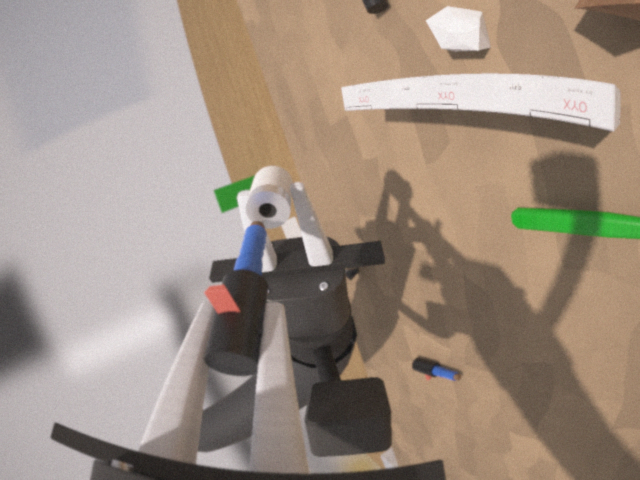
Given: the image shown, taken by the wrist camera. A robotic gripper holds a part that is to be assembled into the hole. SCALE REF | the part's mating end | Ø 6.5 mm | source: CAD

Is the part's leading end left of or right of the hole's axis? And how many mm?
left, 3 mm
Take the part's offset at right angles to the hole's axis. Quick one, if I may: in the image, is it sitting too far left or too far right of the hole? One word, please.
left
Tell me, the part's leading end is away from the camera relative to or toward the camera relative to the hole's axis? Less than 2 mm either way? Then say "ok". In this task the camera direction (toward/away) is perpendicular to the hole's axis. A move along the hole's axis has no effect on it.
away
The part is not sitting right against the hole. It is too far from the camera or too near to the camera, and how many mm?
Too far from the camera, by 7 mm.
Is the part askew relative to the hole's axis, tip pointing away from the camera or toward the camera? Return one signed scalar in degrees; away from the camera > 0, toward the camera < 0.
0
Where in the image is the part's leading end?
[257, 226]
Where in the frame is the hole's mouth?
[267, 210]
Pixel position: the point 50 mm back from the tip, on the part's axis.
[238, 324]
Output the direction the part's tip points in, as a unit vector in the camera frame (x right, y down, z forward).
[-0.02, -0.67, 0.74]
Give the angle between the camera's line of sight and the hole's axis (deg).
36°
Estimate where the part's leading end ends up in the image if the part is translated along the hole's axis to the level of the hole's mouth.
[258, 221]
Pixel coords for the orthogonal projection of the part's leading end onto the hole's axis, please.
[266, 215]
